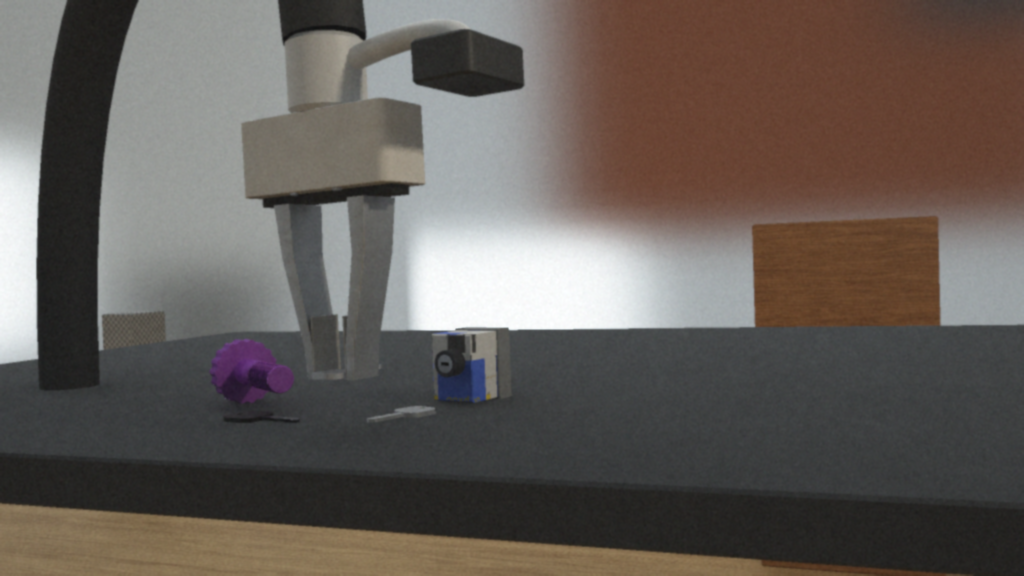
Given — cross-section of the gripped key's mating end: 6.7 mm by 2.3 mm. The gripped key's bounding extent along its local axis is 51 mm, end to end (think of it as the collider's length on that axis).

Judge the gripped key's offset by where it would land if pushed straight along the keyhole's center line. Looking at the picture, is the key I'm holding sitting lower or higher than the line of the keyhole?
higher

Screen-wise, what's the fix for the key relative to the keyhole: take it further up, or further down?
Take it further down on the screen.

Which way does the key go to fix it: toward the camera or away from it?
Away from the camera, 4.6 mm.
